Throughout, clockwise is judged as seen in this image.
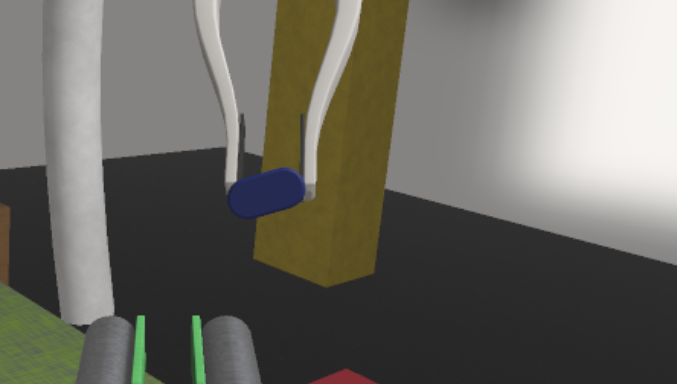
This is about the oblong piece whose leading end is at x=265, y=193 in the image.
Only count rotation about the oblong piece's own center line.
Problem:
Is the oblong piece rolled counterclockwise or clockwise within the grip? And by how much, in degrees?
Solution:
counterclockwise, 17 degrees
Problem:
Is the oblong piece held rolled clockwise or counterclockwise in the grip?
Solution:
counterclockwise
